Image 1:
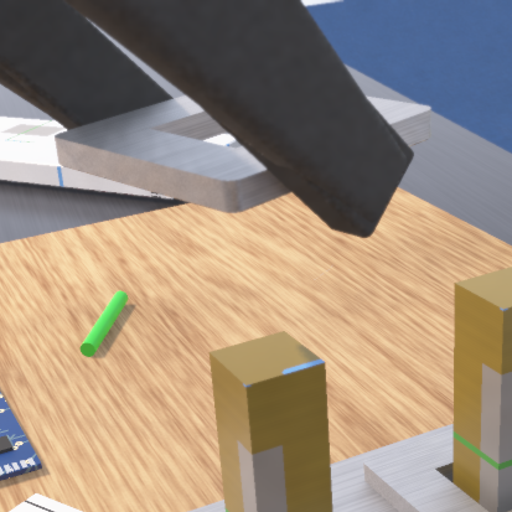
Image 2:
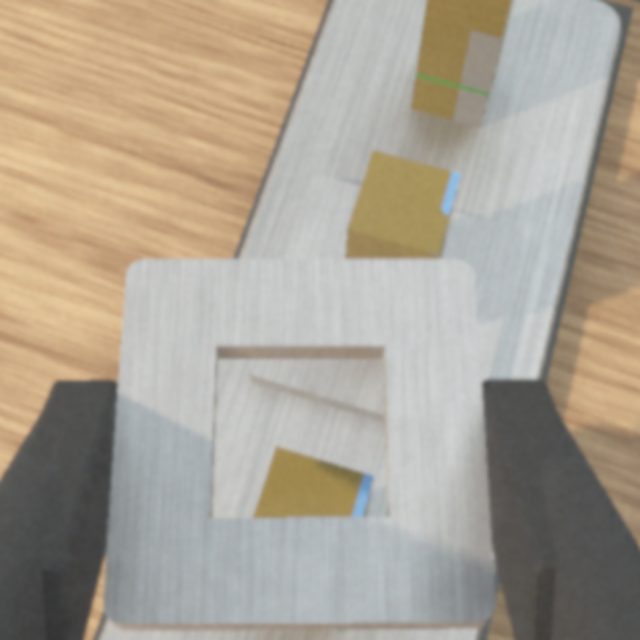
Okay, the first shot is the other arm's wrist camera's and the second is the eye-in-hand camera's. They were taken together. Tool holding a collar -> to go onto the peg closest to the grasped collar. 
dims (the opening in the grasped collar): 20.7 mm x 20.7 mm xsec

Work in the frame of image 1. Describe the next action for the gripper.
Twist the collar 17 deg clockwise, as seen from its rear end. Then guide it straight on.
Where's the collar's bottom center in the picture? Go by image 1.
[242, 151]
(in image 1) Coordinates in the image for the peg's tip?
[266, 357]
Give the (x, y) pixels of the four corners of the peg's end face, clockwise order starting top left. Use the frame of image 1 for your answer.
[209, 352], [284, 330], [325, 362], [245, 385]
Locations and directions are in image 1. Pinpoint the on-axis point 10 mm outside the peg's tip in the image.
[262, 304]
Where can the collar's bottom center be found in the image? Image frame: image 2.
[300, 440]
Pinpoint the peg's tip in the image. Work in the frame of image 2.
[309, 510]
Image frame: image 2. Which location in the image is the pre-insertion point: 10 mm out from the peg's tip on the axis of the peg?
[310, 493]
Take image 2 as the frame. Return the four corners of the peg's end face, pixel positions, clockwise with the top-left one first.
[276, 445], [374, 475], [345, 578], [243, 545]
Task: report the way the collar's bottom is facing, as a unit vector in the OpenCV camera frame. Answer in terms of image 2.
[-0.02, 0.49, 0.87]
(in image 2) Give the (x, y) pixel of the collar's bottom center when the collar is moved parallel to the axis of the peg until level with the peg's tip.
[300, 513]
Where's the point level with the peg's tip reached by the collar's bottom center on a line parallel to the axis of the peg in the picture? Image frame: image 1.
[258, 355]
